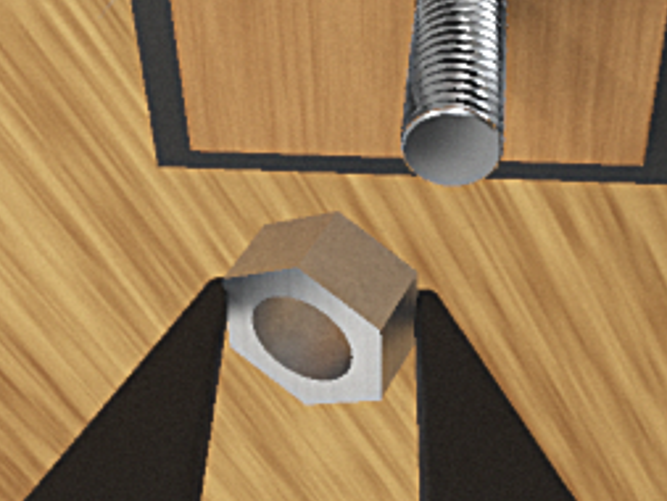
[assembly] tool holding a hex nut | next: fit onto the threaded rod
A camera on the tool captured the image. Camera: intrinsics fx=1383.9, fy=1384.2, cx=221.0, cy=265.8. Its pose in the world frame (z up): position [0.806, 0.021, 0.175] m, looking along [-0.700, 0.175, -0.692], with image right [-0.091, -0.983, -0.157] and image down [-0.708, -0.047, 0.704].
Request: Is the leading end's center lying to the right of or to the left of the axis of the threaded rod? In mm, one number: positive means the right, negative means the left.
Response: -11.0
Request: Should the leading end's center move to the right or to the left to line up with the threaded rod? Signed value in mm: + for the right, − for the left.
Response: 11.0
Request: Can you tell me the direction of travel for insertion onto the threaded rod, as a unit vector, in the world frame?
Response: [0.00, 0.00, -1.00]
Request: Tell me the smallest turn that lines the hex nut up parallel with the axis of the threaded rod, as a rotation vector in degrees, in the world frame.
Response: [20, -1, 0]
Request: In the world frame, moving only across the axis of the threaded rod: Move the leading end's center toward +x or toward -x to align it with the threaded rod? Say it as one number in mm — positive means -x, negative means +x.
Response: -11.0
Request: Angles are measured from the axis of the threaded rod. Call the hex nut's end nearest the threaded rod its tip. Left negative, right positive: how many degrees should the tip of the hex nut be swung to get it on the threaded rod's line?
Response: -20°
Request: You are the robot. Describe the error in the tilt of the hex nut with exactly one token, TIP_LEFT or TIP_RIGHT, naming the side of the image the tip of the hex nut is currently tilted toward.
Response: TIP_RIGHT
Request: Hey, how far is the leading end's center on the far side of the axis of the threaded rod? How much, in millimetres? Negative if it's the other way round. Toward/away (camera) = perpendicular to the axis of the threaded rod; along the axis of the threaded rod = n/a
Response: 11.9
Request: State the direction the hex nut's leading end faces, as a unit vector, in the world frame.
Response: [-0.02, -0.35, -0.94]
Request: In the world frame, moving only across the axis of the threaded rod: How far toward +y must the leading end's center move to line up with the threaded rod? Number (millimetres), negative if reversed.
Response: -11.8
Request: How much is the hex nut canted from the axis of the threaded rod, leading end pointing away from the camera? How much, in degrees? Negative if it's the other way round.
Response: 0
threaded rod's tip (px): [451, 150]
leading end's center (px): [341, 281]
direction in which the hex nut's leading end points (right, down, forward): [0.49, -0.63, 0.60]
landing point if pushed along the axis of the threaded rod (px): [350, 216]
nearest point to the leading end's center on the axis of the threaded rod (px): [447, 215]
